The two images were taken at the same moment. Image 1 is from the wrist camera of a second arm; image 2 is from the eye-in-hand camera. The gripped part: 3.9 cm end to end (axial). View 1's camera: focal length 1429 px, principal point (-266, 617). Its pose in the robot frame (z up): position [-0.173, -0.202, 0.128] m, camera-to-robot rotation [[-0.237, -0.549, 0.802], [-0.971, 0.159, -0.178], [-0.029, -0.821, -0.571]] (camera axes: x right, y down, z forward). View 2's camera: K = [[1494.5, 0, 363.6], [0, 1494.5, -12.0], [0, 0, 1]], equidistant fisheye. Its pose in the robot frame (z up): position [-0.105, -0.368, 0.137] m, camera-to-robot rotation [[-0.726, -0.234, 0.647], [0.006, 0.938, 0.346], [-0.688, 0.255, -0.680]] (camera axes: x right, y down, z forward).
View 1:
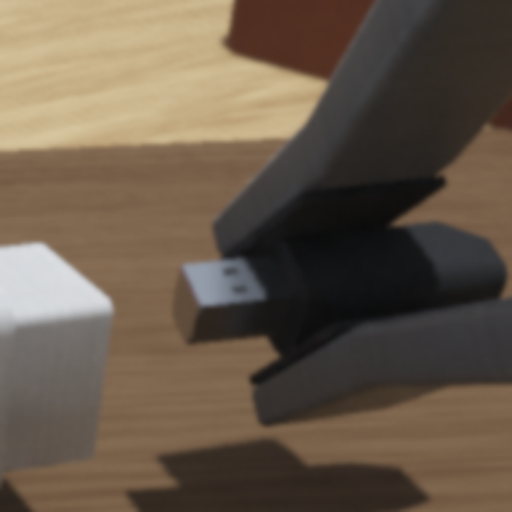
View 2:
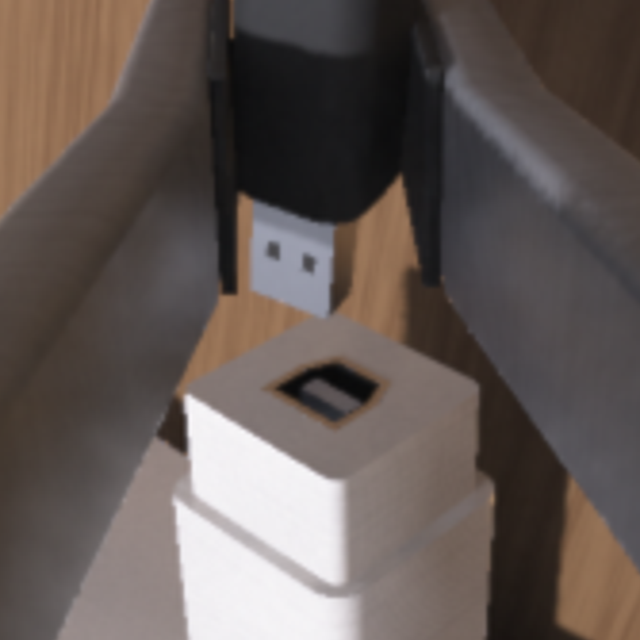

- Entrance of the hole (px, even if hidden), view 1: (64, 350)
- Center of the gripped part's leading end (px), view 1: (183, 308)
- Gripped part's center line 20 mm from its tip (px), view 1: (338, 292)
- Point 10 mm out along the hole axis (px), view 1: (137, 340)
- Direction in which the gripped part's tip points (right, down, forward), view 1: [-0.99, 0.11, -0.04]
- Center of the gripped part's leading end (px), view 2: (308, 285)
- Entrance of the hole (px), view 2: (331, 389)
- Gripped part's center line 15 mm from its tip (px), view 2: (316, 149)
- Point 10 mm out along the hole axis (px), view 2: (329, 304)
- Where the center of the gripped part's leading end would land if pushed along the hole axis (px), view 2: (311, 415)
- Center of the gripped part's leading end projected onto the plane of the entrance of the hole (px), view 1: (74, 322)
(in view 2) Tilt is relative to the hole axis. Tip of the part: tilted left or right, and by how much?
Left by 4°
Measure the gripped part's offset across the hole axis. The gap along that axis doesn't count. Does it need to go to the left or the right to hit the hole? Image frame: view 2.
right
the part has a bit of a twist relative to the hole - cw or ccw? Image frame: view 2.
ccw
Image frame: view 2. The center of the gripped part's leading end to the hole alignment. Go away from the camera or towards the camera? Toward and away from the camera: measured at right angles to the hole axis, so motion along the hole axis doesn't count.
Away
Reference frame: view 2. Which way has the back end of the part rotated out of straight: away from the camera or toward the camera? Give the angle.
Toward the camera, 7°
